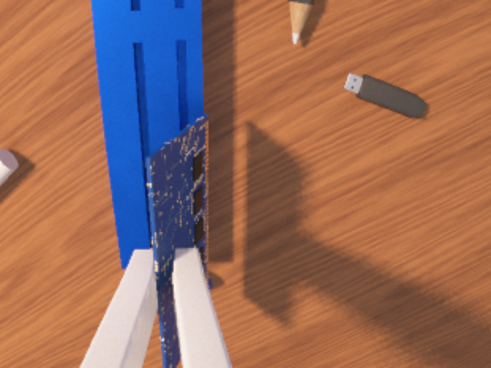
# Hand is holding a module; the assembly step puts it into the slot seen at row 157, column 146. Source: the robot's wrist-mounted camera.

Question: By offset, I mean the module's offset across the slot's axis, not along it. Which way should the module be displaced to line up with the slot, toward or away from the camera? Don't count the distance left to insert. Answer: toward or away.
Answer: toward

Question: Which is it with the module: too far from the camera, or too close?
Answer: Too far from the camera, 24.5 mm.

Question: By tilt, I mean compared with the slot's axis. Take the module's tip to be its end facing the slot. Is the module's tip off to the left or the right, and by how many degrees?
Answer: The right, 19.5°

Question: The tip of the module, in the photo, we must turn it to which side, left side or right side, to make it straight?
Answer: left

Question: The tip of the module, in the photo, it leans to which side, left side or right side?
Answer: right

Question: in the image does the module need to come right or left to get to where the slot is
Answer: left

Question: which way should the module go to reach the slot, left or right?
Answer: left

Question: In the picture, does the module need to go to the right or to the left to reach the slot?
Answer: It needs to go to the left.
